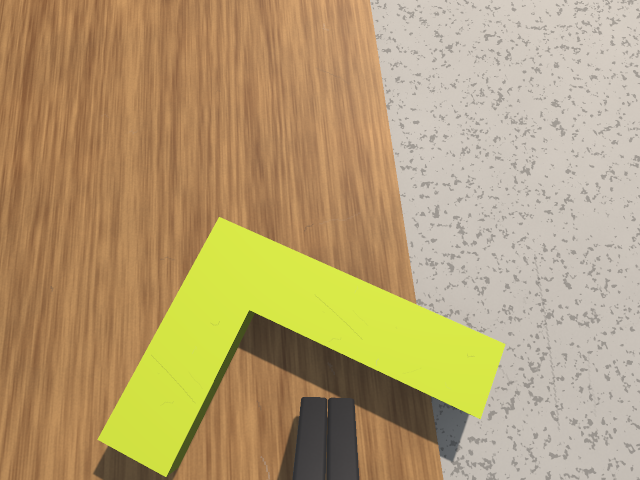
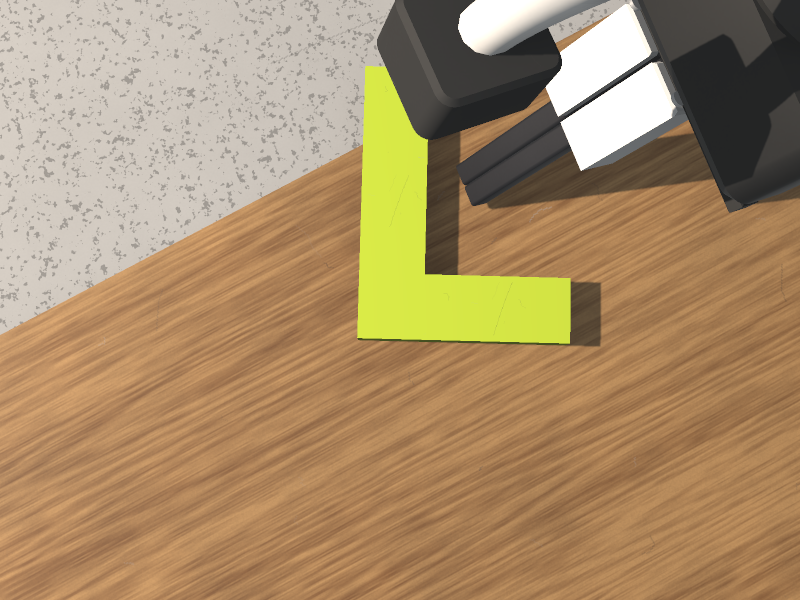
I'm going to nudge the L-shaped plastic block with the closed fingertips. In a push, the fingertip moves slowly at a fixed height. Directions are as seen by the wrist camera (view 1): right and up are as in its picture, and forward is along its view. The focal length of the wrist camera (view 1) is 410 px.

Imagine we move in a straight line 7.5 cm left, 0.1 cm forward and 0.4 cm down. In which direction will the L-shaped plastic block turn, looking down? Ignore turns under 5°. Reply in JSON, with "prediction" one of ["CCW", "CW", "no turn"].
{"prediction": "CW"}
